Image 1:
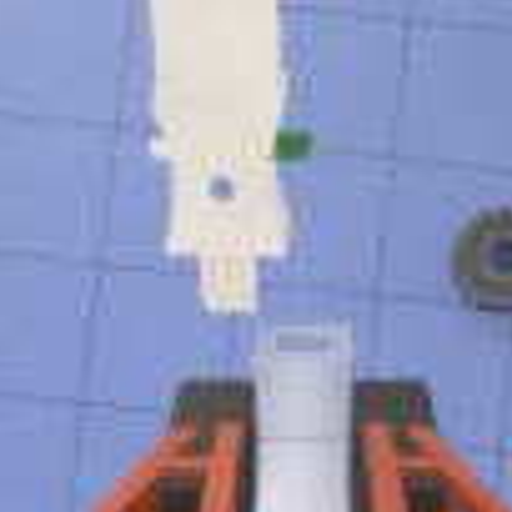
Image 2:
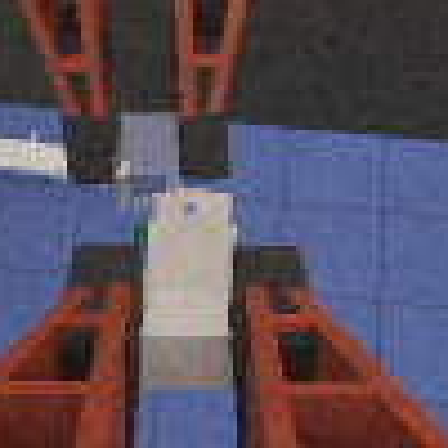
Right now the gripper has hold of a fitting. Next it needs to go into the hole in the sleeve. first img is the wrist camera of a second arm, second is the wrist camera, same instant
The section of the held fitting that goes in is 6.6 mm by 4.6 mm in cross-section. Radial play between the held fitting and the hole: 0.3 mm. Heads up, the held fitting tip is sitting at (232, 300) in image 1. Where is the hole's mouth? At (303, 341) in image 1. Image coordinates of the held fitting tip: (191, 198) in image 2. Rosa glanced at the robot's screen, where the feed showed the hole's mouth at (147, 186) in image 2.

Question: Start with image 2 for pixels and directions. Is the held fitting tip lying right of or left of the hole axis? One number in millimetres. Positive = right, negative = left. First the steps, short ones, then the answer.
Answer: Tip at (191, 198), hole at (147, 186)
Gap along the axis ≈ 5.7 mm
Pushed straight in, it lands at (192, 184)
Its miss has a component of 44.7 px right
Scale that way ≈ 5.16 px/mm
Offset = 44.7 / 5.16 = 8.7 mm
Answer: 8.7

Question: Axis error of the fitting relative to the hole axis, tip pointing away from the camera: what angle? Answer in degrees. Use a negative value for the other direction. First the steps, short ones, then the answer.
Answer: Tip at (191, 198)
50 mm back along its center line: (188, 291)
If it were straight, that would be at (188, 355)
The difference has a component of 59.2 px toward the camera
At about 5.42 px/mm, that's 59.2 / 5.42 = 10.9 mm
Its back end leans asin(10.9 / 50) = 13° that way, so its tip points away from the camera
Answer: 13
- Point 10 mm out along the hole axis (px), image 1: (303, 267)
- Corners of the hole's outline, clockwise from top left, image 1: (275, 332), (331, 332), (332, 350), (274, 350)
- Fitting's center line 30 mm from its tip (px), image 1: (220, 76)
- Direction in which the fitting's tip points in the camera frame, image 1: [0.00, 0.75, 0.66]
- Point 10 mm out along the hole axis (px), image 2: (145, 212)
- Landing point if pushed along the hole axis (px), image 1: (233, 342)
